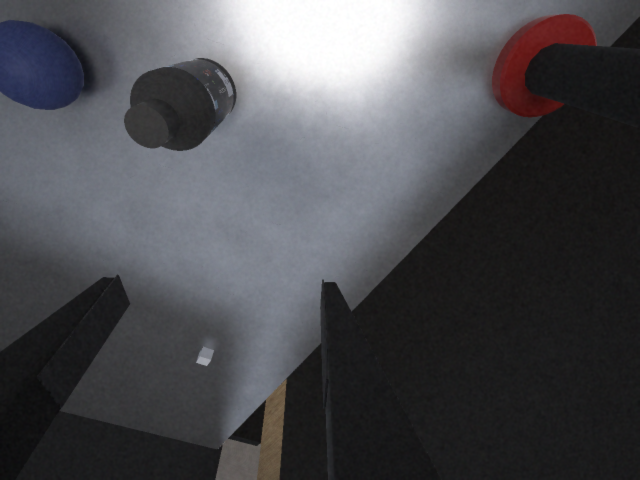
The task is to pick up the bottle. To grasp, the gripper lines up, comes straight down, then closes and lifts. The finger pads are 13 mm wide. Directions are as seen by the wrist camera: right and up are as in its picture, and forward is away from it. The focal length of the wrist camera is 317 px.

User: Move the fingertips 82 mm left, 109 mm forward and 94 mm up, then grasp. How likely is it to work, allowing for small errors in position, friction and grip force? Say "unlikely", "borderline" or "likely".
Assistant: likely

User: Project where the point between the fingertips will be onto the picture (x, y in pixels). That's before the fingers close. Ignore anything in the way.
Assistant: (152, 127)

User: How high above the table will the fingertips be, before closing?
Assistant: 142 mm
